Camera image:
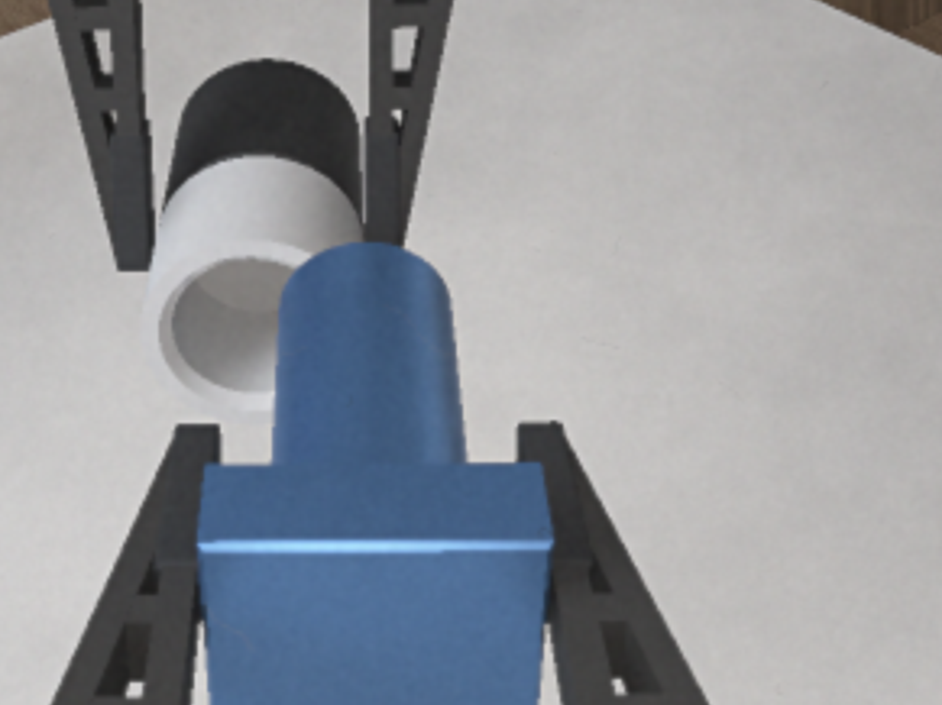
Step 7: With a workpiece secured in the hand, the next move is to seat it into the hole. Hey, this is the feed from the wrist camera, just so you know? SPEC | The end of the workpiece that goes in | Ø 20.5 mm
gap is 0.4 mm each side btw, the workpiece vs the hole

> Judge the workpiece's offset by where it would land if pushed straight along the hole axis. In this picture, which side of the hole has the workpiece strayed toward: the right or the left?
It has strayed toward the right.

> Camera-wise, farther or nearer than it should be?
Nearer

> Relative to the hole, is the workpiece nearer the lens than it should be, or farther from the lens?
Nearer

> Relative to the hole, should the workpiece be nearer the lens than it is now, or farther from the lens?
Farther

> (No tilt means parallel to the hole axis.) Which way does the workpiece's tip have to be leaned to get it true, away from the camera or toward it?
Away

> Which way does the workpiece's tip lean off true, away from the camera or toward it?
Toward
